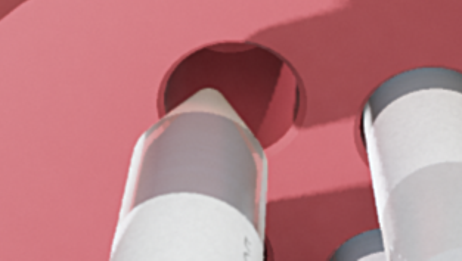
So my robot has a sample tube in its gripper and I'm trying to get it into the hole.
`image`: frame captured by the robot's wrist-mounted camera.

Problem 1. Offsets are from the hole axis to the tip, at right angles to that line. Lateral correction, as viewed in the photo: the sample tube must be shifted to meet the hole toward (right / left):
Right

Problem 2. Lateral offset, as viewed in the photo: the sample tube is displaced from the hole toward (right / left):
Left

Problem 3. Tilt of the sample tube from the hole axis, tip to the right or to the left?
Right

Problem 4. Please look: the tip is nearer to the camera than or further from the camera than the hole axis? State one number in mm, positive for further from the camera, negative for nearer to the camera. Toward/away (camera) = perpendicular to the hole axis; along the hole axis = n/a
-1

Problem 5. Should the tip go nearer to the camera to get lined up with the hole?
No

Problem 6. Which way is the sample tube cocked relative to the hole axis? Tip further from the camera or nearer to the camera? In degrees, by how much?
Further, 1 degree
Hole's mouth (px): (231, 104)
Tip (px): (209, 102)
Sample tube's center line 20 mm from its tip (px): (198, 180)
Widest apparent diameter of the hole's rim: 137 px
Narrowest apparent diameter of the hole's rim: 114 px
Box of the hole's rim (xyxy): [163, 45, 300, 160]
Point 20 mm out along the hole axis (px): (233, 183)
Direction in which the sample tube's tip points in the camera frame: [0.07, -0.42, 0.90]
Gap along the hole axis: 1 mm
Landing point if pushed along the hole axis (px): (209, 97)
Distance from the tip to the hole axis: 4 mm
